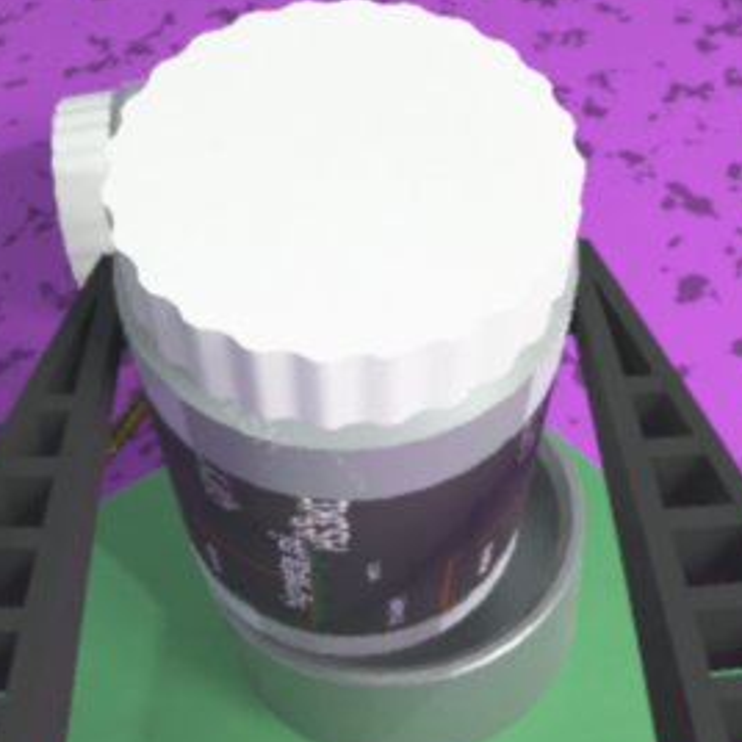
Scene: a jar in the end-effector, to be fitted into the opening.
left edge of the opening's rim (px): [222, 537]
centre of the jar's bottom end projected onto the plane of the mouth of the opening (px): [355, 518]
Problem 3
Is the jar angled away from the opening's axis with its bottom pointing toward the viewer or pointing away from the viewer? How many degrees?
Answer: away, 10°
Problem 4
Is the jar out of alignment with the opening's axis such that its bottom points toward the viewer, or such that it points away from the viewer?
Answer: away
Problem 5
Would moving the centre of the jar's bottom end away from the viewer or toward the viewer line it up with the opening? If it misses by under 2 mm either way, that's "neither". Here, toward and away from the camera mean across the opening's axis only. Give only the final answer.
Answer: neither
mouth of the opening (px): [389, 511]
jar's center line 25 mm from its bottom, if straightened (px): [334, 399]
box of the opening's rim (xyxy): [223, 382, 559, 662]
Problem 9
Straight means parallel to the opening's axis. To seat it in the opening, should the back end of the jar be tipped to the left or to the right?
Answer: left
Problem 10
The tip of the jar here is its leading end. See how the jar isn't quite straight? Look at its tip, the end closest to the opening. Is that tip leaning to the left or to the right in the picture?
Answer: Left
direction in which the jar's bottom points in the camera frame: [0.03, 0.62, 0.79]
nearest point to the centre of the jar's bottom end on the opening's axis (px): [387, 496]
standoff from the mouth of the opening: 4 mm
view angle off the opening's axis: 34°
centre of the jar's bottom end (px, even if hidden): [352, 502]
